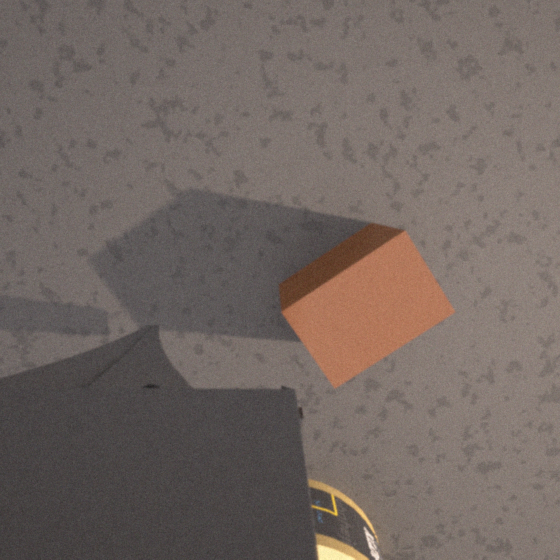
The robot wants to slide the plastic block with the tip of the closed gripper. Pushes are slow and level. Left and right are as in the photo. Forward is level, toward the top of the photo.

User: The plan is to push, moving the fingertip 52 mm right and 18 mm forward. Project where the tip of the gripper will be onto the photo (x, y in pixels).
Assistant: (301, 288)

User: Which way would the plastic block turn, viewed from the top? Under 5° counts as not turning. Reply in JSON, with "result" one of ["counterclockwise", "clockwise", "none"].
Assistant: {"result": "clockwise"}
